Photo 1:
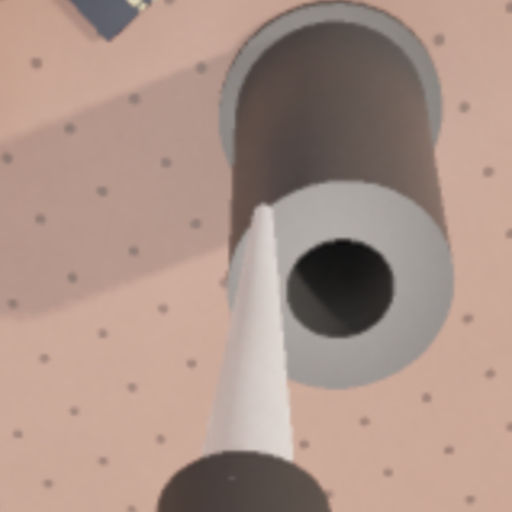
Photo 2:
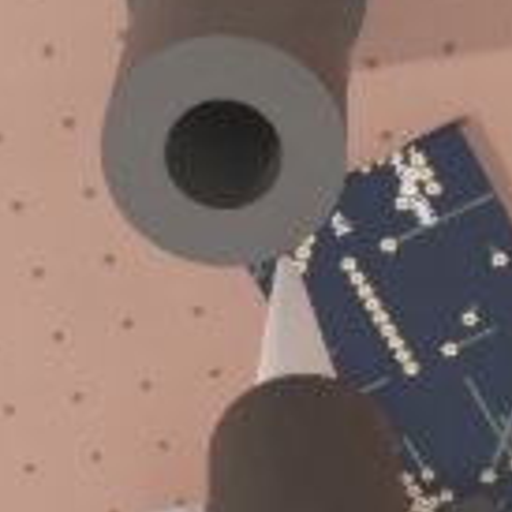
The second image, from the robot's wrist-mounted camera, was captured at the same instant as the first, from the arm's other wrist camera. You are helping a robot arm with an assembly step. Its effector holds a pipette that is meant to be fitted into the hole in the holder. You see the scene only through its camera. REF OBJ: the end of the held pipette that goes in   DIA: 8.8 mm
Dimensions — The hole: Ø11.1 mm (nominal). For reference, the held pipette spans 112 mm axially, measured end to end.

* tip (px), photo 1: (263, 212)
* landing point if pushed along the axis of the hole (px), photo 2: (287, 257)
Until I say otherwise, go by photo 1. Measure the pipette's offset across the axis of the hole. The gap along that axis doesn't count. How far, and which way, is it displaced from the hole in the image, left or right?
7.5 mm left
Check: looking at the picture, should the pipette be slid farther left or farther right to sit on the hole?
Farther right
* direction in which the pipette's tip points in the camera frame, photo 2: [-0.03, -0.44, 0.90]
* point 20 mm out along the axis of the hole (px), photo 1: (346, 387)
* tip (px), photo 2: (286, 265)
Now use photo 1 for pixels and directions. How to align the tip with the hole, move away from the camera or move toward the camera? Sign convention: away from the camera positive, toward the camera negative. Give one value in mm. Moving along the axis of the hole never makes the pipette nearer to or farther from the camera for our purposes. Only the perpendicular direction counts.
9.4
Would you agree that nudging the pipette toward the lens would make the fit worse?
Yes
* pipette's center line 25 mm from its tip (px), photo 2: (294, 362)
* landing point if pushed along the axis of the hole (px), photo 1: (263, 206)
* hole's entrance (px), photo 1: (340, 289)
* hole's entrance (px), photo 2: (223, 155)
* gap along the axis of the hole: 1.5 mm
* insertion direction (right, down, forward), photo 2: [0.03, -0.55, 0.84]
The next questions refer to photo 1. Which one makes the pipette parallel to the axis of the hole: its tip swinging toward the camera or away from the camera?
away
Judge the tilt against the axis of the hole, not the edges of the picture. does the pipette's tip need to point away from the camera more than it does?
yes
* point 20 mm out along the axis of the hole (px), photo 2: (210, 249)
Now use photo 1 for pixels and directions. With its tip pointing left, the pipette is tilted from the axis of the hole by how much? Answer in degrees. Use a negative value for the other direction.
-2
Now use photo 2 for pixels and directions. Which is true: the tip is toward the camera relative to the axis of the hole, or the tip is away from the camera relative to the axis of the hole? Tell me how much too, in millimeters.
9.9 mm away
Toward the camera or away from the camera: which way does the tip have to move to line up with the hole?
toward
